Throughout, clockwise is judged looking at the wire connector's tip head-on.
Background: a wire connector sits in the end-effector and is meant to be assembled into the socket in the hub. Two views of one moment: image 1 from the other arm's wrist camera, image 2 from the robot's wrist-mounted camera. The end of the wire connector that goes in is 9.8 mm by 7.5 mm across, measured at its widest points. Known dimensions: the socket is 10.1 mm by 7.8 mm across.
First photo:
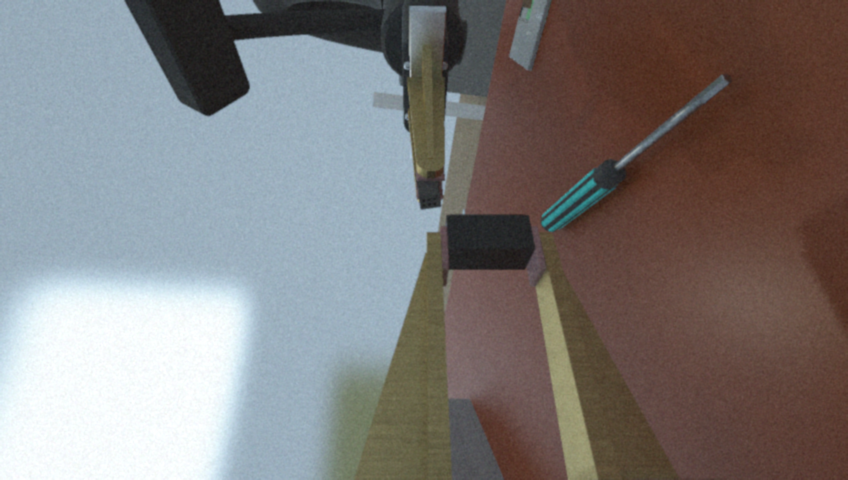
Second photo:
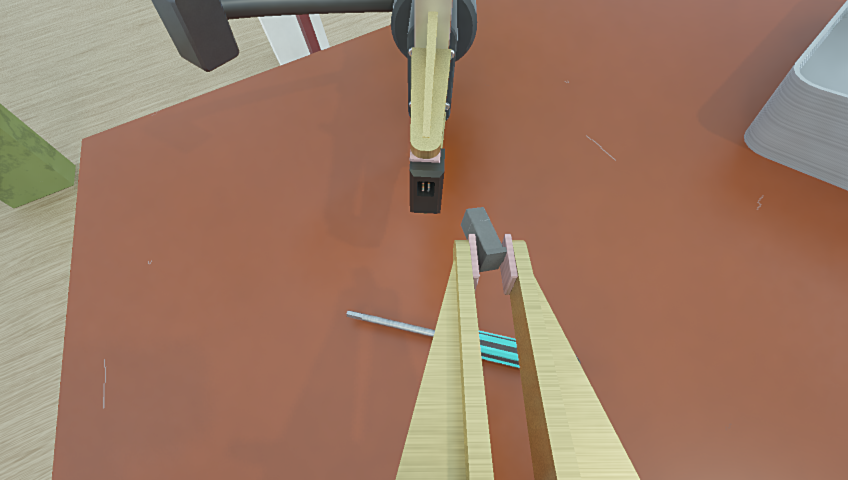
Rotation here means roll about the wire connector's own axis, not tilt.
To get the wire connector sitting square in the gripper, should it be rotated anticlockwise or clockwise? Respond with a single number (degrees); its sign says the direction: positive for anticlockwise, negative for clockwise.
-8
